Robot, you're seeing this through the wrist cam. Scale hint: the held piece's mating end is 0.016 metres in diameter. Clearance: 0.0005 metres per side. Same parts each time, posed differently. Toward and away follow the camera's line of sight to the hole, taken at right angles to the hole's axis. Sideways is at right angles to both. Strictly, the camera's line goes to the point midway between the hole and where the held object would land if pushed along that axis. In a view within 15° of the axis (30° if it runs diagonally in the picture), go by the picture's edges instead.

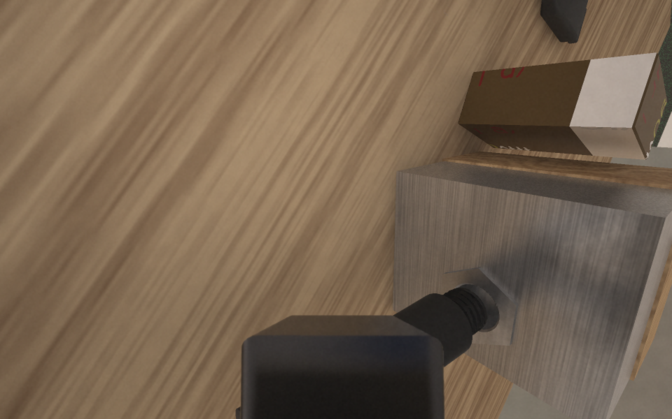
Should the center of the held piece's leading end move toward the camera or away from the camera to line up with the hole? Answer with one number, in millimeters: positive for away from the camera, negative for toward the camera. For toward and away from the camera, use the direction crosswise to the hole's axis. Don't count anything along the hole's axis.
+1.4
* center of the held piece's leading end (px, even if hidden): [467, 307]

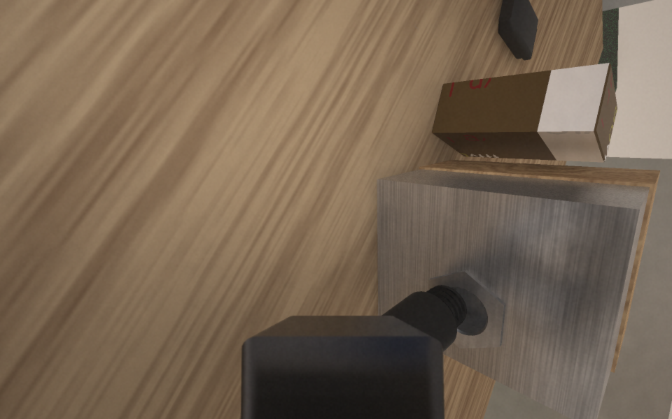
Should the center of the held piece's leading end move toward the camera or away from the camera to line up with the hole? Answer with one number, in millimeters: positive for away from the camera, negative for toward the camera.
-2.7
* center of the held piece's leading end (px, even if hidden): [447, 304]

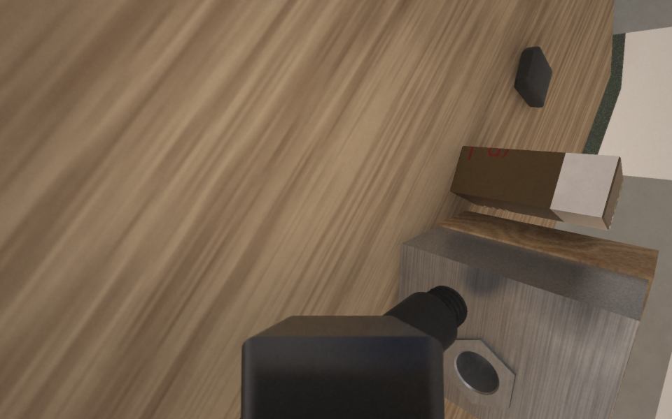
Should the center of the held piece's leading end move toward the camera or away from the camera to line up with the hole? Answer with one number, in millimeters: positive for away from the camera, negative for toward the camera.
+25.2
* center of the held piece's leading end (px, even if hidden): [447, 304]

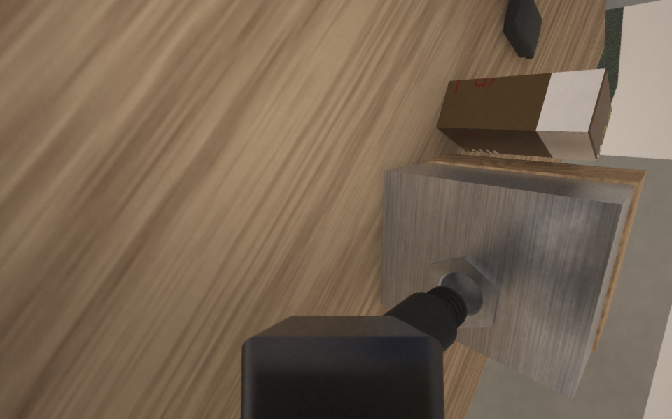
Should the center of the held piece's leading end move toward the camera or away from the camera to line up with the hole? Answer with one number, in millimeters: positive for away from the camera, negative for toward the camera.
+0.2
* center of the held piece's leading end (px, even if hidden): [447, 305]

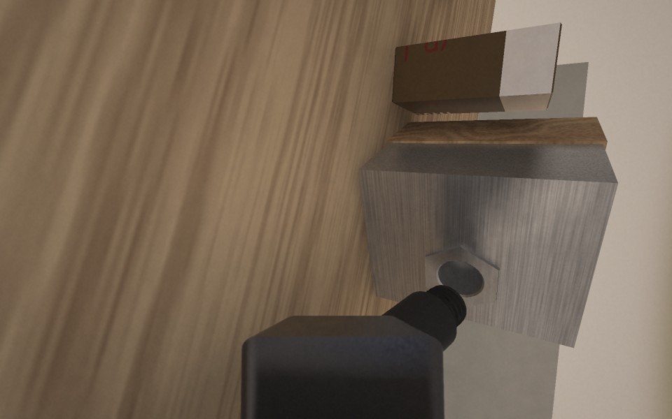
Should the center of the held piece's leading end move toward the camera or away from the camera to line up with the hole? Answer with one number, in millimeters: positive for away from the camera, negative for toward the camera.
-1.7
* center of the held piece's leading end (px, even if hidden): [447, 304]

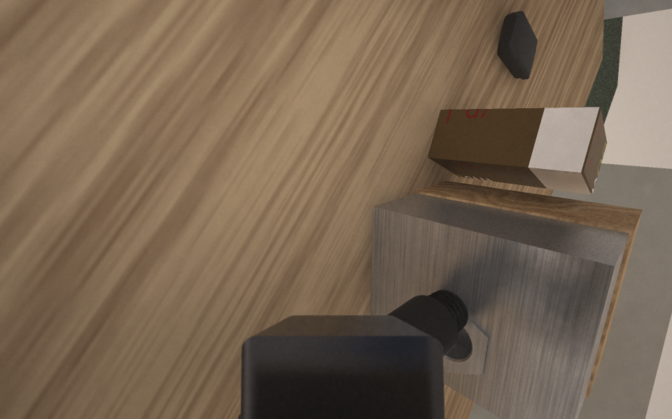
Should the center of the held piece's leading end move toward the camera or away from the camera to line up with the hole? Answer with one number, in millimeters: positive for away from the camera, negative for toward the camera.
+10.4
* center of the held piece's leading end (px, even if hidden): [448, 309]

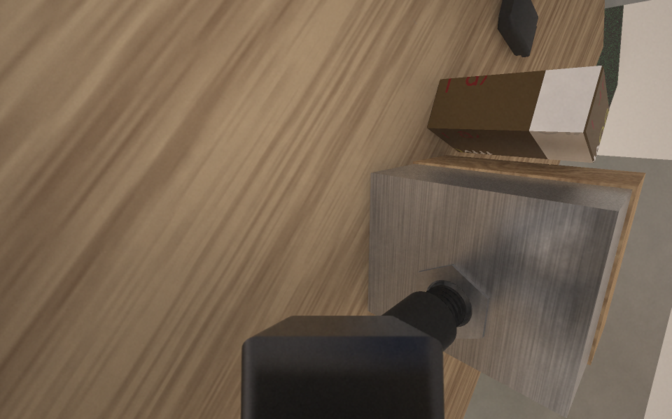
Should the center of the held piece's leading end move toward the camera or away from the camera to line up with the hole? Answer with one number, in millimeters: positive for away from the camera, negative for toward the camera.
0.0
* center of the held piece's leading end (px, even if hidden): [447, 304]

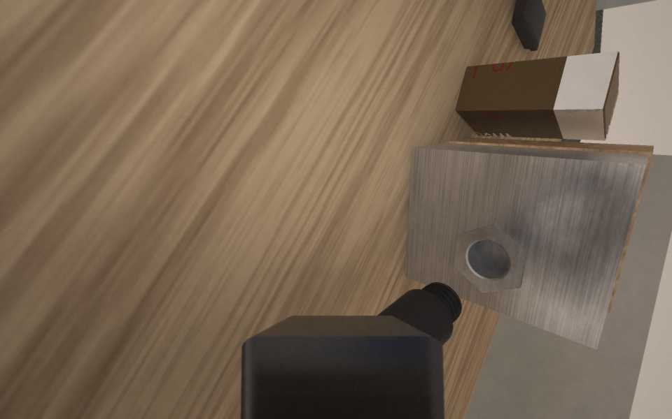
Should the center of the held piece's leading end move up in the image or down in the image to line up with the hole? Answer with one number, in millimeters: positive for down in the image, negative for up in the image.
-8.2
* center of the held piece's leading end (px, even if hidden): [442, 301]
